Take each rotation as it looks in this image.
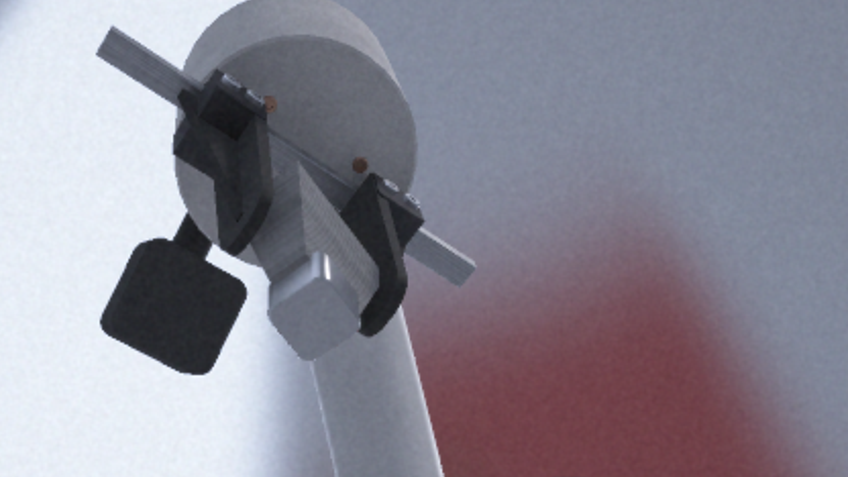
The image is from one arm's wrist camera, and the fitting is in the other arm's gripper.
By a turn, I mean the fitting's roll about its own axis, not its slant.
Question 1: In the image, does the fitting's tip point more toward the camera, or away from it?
toward
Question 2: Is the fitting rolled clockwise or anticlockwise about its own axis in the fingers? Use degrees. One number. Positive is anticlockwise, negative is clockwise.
-19
